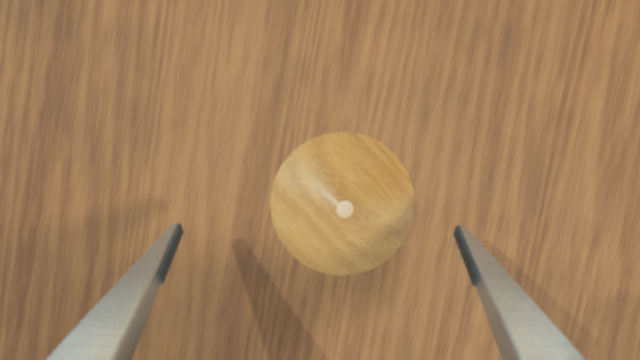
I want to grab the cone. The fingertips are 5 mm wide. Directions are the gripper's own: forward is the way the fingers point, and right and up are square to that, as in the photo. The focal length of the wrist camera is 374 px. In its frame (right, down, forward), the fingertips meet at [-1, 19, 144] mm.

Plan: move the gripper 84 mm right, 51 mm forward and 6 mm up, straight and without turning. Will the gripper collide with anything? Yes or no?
Yes

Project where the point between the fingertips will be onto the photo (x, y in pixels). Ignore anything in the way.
[491, 145]
